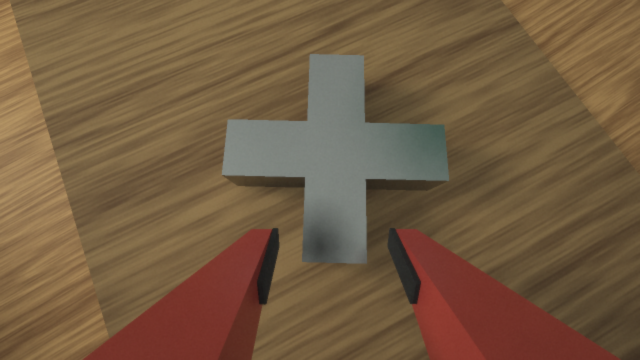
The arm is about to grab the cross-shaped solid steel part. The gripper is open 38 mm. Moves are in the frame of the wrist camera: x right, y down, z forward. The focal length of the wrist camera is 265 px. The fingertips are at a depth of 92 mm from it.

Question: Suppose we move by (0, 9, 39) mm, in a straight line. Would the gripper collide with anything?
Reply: Yes.

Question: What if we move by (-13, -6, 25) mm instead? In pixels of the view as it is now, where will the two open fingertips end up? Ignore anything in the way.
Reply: (259, 210) and (344, 210)

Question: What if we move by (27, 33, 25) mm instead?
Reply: (349, 299) and (435, 298)
